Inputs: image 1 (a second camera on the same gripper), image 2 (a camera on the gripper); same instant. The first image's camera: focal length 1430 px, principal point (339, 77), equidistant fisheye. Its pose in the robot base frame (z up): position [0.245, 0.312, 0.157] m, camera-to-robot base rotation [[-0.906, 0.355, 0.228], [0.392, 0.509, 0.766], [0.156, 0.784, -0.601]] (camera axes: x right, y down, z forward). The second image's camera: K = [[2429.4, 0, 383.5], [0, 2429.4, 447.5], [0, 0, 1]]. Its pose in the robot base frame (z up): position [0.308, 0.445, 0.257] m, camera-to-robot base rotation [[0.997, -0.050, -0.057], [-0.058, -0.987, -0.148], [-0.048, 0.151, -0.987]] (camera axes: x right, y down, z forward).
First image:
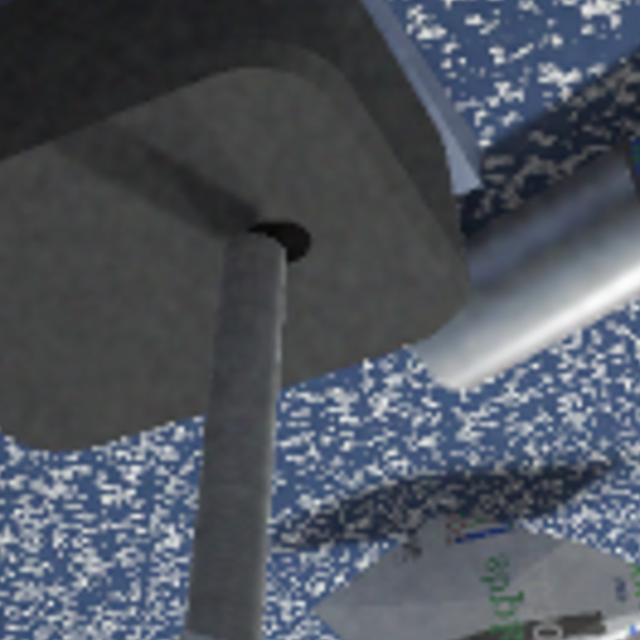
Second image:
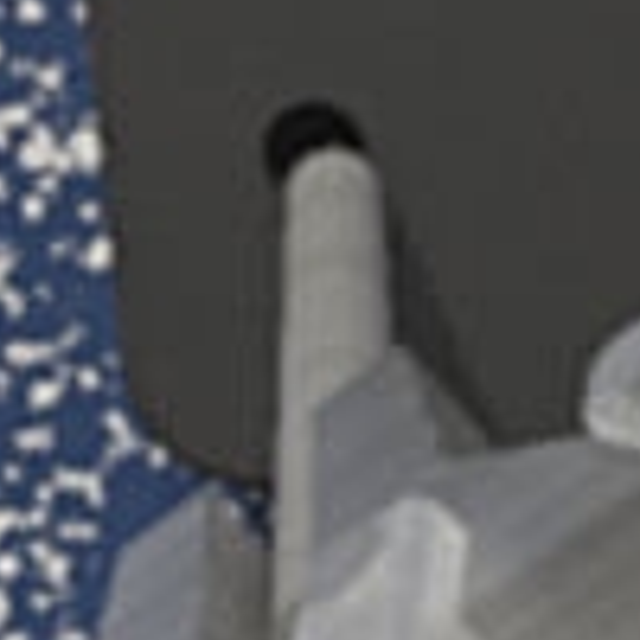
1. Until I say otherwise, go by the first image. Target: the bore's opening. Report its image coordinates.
(276, 243)

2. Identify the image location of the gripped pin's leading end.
(254, 256)

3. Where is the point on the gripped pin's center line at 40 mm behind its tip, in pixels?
(228, 568)

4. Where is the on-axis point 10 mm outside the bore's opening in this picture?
(281, 313)

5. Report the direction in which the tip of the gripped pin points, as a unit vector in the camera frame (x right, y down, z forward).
[0.02, -0.61, 0.79]

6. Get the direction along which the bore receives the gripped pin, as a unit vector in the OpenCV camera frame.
[-0.08, -0.67, 0.73]

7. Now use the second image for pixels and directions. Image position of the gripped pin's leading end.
(334, 195)

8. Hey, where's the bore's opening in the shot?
(313, 152)

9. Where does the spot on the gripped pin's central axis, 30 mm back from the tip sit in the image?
(337, 360)

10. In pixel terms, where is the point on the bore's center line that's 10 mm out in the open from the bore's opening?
(304, 183)

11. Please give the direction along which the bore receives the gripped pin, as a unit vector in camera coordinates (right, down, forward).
[0.04, -0.33, 0.94]

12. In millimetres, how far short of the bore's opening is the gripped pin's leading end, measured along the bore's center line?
3.2 mm

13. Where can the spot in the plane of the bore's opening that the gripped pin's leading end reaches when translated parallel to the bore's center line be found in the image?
(336, 185)

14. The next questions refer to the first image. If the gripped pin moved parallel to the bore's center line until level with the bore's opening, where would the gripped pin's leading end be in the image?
(253, 234)

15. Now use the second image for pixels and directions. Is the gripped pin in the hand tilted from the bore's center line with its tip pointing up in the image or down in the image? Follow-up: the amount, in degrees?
Up, 6.5°

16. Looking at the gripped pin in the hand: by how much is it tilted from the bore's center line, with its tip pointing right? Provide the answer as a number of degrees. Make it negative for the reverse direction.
-3.5

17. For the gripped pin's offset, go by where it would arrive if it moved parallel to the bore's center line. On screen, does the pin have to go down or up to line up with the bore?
Up

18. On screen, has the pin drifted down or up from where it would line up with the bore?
Down
